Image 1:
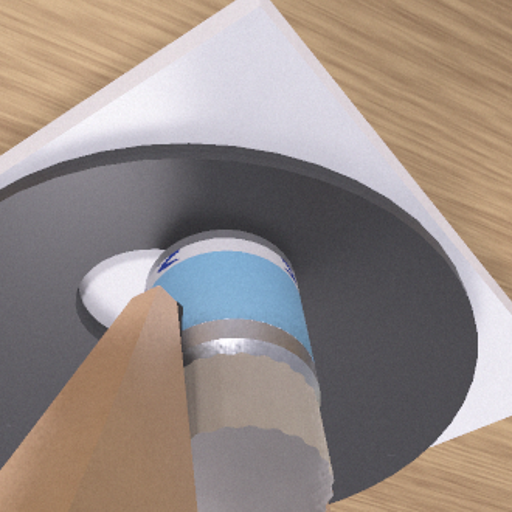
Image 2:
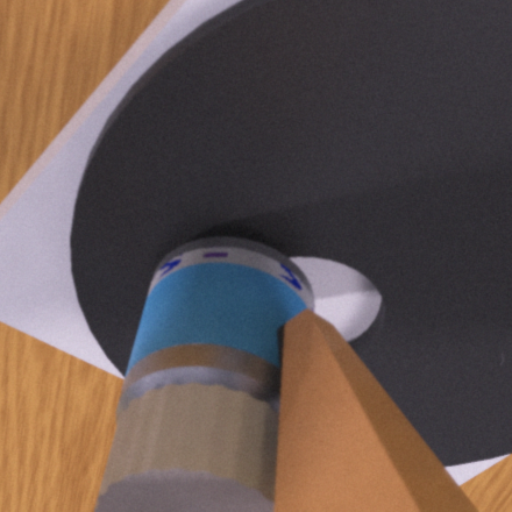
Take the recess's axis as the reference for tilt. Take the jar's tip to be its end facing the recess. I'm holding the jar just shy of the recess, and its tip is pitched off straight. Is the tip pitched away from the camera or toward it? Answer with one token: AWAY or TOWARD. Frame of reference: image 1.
AWAY
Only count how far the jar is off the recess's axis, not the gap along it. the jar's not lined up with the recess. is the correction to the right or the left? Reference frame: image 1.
to the left
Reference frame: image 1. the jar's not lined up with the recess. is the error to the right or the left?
to the right
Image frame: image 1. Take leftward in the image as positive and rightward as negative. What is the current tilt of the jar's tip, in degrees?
3°
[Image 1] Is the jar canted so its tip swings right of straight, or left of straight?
Left
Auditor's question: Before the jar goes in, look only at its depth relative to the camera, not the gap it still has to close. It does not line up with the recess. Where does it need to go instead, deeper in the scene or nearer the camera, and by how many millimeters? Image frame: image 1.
Deeper in the scene, 9.0 mm
